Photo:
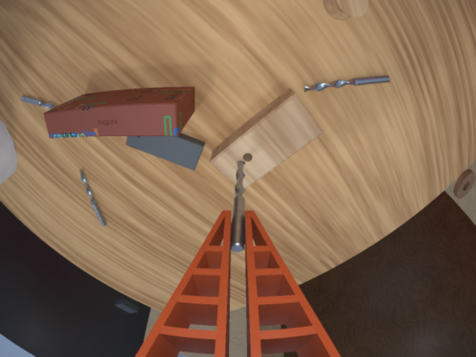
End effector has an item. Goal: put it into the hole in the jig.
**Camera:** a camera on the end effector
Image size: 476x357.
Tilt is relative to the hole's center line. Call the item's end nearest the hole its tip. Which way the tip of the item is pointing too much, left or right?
It points too much to the right.
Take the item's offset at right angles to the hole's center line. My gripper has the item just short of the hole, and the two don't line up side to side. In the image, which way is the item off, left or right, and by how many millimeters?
Left, 3.8 mm
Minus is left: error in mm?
-3.8 mm
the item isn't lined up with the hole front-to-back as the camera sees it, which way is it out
back, away from the camera
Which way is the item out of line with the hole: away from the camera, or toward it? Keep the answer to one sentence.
It is out of line away from the camera.
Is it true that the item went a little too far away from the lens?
Yes
